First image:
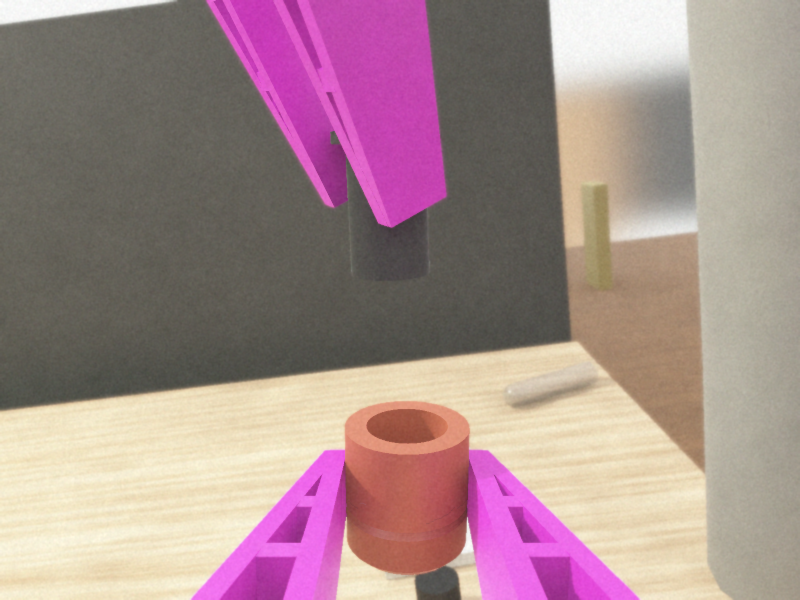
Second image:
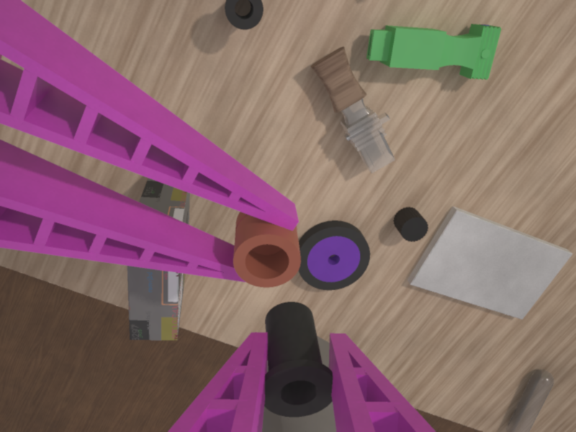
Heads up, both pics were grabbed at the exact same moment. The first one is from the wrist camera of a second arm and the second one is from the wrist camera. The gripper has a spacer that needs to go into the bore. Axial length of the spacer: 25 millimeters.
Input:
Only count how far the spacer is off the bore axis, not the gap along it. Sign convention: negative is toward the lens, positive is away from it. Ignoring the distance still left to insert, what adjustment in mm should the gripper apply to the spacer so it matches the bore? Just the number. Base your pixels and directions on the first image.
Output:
-5
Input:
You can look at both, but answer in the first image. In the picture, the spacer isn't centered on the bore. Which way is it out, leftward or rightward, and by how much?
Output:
Leftward, 3 mm
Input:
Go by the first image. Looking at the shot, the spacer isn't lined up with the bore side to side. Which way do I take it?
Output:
Right
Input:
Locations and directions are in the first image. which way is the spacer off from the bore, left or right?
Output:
left
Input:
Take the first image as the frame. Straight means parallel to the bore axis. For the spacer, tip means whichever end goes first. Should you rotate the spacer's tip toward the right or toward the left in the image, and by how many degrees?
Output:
Toward the left, 2°
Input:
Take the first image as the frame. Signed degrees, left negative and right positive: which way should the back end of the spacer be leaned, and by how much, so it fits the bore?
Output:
+2°
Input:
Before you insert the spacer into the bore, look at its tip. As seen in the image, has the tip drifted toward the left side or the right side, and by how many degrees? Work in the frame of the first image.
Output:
The right side, 2 degrees
